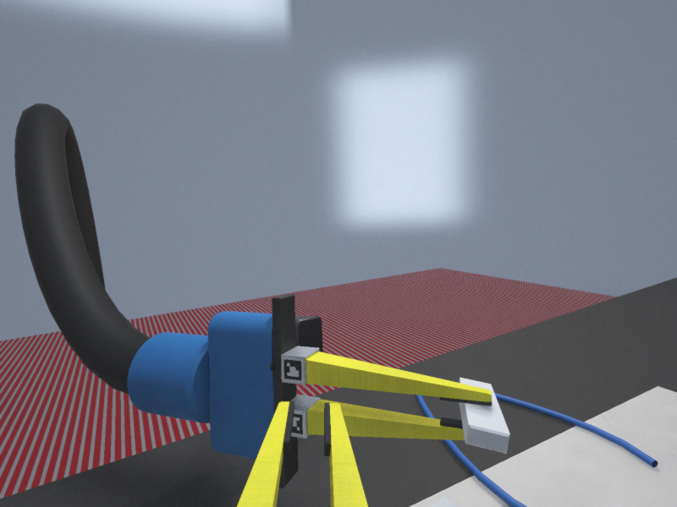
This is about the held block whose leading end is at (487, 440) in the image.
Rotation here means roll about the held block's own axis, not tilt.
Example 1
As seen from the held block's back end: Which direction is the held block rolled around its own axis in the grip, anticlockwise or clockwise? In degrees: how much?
9° anticlockwise
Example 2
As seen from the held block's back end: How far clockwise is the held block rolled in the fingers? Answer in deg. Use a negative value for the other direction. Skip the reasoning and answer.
-9
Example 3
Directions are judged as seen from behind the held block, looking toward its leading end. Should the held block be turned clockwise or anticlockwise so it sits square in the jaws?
Clockwise
